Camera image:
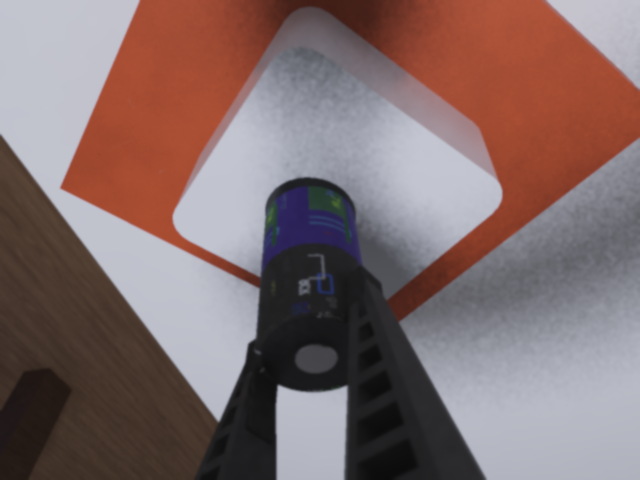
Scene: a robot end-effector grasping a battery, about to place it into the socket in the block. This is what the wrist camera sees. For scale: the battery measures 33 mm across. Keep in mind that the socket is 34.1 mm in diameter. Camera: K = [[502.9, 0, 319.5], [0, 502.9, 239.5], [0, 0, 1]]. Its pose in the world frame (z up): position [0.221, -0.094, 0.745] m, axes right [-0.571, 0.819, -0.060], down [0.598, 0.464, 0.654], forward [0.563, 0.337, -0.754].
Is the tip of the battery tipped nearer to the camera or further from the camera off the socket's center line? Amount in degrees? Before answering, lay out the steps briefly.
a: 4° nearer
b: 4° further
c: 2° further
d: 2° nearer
Tip at [310, 224]
50 mm back along its center line: [314, 325]
If it were straight, that would be at [297, 333]
The difference has a component of 8.1 px nearer to the camera
At about 2.21 px/mm, that's 8.1 / 2.21 = 3.7 mm
Its rear end leans asin(3.7 / 50) = 4° that way, so its tip points further from the camera
Answer: b
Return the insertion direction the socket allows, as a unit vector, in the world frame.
[0.00, 0.00, -1.00]
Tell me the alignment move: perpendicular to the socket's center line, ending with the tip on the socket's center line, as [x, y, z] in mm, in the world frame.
[-0.1, -0.4, 0.0]
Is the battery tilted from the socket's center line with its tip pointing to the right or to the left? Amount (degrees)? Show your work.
Tip at [310, 224]
50 mm back along its center line: [314, 325]
If it were straight, that would be at [297, 333]
The difference has a component of 16.3 px to the right
At about 3.47 px/mm, that's 16.3 / 3.47 = 4.7 mm
Its rear end leans asin(4.7 / 50) = 5° that way, so its tip points to the left
Answer: Left, 5°
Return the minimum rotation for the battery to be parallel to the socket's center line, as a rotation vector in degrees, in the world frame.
[3, 6, 0]
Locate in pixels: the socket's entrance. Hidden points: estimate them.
[310, 215]
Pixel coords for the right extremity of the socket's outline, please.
[355, 220]
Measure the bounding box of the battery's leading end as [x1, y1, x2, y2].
[265, 185, 354, 259]
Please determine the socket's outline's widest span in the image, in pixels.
91 px
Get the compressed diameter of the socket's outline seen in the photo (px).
72 px
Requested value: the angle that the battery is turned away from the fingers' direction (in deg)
4°
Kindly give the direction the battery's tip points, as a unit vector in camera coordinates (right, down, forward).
[-0.04, -0.61, 0.79]
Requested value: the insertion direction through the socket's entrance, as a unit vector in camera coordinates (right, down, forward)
[0.06, -0.65, 0.75]
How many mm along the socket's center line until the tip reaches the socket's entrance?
5.0 mm
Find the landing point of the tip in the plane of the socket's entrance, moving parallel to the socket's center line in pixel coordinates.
[311, 216]
